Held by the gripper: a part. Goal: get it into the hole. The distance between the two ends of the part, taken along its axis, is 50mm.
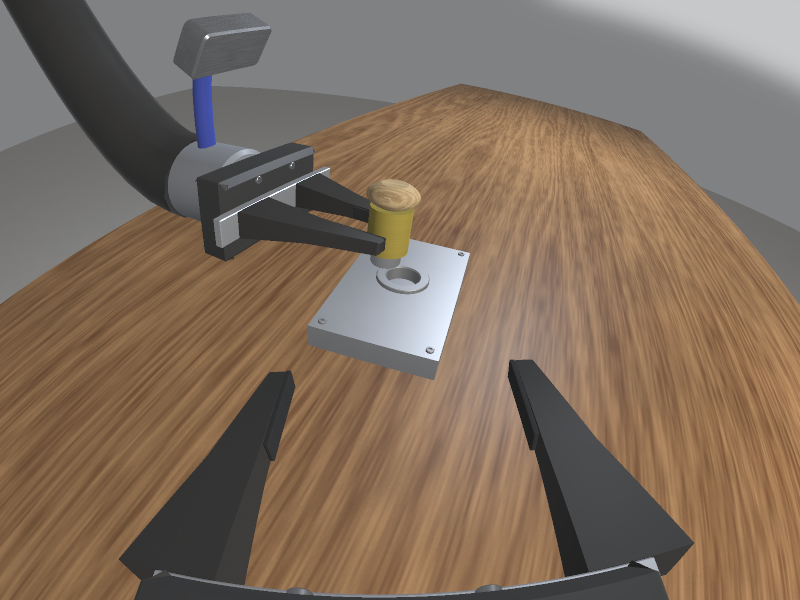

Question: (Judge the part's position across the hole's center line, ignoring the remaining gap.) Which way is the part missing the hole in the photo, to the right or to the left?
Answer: It's missing it to the left.

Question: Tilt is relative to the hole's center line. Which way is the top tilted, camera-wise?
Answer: Away from the camera.

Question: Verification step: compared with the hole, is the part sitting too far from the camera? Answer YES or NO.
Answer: YES
